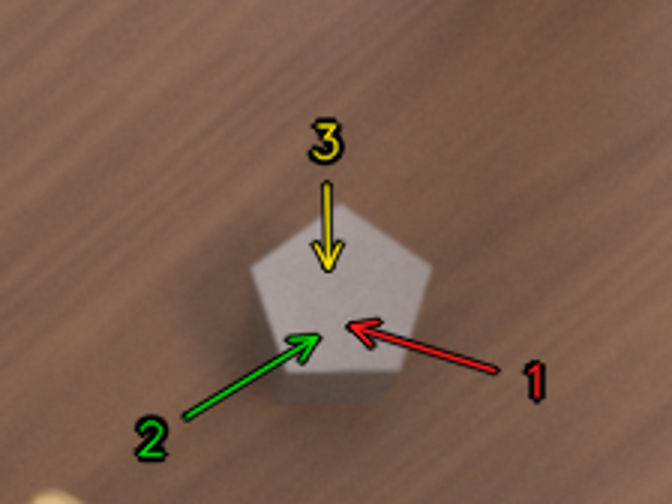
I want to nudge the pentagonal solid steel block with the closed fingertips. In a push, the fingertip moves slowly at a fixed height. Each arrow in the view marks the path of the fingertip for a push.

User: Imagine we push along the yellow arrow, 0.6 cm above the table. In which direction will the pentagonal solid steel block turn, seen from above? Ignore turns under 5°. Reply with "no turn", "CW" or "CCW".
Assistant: no turn
